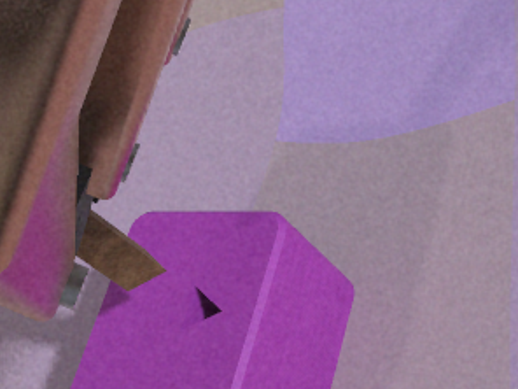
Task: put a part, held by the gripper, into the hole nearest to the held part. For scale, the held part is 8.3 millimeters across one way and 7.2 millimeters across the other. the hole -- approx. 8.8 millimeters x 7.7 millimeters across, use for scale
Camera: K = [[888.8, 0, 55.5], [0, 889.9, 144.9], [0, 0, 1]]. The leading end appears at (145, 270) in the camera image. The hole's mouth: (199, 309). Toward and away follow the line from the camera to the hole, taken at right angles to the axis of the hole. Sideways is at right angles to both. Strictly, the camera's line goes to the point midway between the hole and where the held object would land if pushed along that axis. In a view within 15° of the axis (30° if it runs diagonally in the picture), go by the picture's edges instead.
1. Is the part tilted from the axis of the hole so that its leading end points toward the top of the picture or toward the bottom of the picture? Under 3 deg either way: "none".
none
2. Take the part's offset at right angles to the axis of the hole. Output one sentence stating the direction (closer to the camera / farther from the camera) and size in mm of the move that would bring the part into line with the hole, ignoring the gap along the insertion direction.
Move it 1.9 mm closer to the camera.
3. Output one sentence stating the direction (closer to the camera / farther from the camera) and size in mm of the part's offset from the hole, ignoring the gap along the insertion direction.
The part is 1.9 mm farther from the camera.
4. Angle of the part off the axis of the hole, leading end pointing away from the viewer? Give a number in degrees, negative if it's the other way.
-2
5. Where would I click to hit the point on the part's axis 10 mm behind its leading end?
(108, 243)
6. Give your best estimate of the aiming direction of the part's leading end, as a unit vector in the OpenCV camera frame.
[0.67, 0.52, 0.53]
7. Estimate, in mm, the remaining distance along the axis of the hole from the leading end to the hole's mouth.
13.9 mm
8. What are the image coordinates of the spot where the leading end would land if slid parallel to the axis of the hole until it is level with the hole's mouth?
(191, 305)
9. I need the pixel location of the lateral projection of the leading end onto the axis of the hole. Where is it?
(152, 273)
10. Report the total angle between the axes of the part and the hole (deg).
2
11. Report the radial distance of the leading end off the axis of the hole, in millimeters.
1.9
